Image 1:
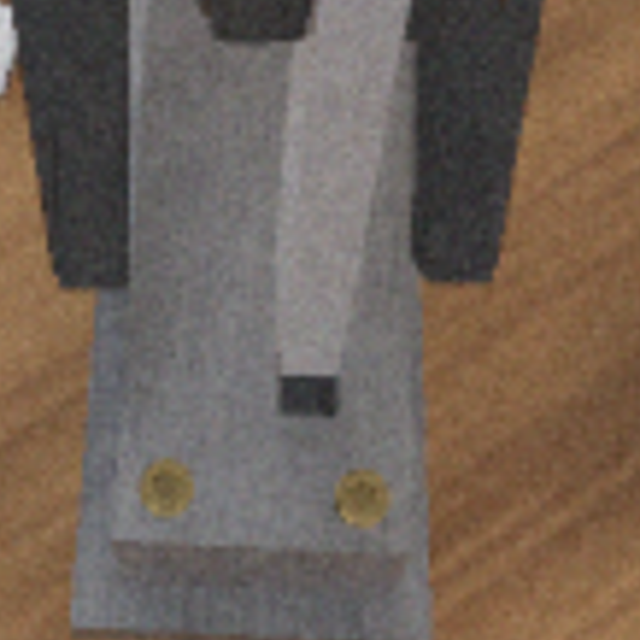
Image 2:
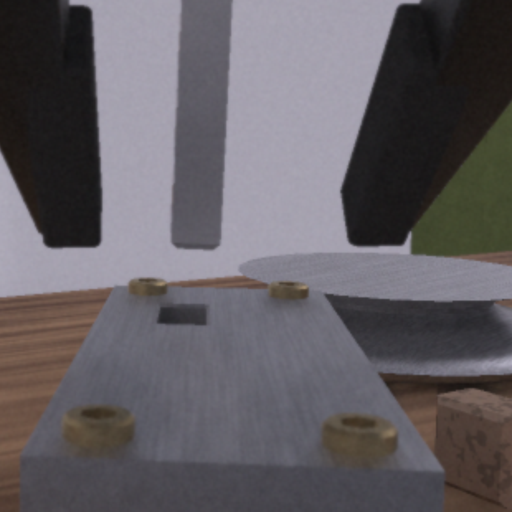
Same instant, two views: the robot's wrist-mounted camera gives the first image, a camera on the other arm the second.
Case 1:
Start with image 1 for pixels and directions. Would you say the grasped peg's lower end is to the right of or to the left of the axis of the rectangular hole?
Left
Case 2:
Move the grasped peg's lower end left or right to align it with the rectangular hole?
Right
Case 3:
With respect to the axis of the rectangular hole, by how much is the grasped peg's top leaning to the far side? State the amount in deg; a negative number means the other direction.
+1
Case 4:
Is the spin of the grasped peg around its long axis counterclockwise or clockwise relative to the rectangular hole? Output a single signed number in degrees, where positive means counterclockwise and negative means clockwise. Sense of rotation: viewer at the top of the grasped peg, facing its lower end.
+3
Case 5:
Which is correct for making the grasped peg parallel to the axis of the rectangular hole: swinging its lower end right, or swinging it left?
Left
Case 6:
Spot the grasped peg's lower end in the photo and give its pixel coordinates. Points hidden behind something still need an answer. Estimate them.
(304, 318)
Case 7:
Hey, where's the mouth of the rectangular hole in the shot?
(310, 354)
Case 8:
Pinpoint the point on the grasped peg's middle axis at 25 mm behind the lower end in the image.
(318, 221)
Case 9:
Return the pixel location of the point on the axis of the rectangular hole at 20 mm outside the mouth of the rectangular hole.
(326, 290)
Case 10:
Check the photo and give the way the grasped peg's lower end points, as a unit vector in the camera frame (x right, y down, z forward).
[0.00, 0.55, 0.83]
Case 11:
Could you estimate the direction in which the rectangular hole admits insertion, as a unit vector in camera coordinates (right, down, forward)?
[-0.02, 0.53, 0.85]
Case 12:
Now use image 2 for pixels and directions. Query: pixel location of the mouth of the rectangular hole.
(182, 313)
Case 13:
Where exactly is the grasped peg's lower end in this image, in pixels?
(193, 242)
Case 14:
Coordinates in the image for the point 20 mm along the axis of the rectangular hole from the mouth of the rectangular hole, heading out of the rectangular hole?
(184, 165)
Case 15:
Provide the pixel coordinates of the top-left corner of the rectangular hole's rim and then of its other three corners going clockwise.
(160, 303), (206, 304), (206, 324), (155, 323)
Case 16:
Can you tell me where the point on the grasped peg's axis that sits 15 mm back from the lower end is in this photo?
(199, 130)
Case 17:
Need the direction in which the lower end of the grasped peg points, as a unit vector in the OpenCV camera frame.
[-0.04, 0.99, 0.10]
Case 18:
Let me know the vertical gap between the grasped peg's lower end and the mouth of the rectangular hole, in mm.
9.7
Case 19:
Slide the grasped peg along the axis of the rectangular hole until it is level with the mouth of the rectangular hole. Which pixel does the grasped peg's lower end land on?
(192, 314)
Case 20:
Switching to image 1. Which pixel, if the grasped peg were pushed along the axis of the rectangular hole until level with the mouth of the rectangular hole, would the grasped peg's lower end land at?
(298, 348)
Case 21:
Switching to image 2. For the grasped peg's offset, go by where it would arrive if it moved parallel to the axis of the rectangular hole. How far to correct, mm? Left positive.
1.4 mm
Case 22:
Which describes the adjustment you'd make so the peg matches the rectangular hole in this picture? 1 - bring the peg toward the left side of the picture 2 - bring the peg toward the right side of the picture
1
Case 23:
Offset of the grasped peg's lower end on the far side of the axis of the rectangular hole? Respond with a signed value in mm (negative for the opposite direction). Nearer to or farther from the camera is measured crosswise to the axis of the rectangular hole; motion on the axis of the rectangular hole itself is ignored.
-0.6
